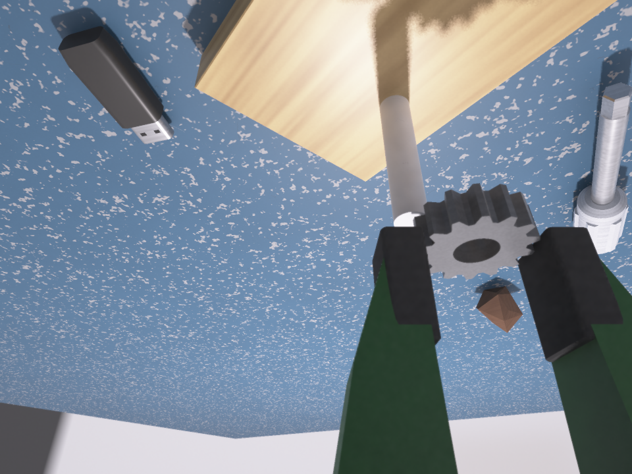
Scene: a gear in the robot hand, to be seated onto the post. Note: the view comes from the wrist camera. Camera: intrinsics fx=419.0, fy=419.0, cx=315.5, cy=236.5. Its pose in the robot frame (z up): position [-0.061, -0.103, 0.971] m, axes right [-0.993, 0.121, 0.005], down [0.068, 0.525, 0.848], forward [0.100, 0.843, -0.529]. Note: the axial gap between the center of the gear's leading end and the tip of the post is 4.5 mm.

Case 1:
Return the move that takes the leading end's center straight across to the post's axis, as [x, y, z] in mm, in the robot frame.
[14.3, 5.8, 0.0]
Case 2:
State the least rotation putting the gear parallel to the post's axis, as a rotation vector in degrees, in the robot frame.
[-3, 0, 0]
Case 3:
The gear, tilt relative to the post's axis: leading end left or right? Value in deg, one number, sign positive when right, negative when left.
-0.8
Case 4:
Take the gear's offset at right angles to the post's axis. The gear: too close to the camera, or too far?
Too close
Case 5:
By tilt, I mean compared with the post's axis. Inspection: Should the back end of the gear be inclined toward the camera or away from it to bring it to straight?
The back end should be inclined 2.5° away from the camera.
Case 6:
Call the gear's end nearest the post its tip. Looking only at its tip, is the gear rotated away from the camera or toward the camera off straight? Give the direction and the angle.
Away from the camera, 2.5°
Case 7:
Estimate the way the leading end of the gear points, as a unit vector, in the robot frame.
[0.00, 0.05, -1.00]
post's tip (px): [411, 222]
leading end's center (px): [468, 220]
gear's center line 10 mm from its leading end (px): [476, 251]
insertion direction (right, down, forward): [0.00, -0.85, 0.53]
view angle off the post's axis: 57.0 degrees
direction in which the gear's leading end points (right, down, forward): [0.00, -0.82, 0.57]
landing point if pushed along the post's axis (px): [465, 206]
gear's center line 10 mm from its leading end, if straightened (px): [475, 252]
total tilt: 2.7 degrees
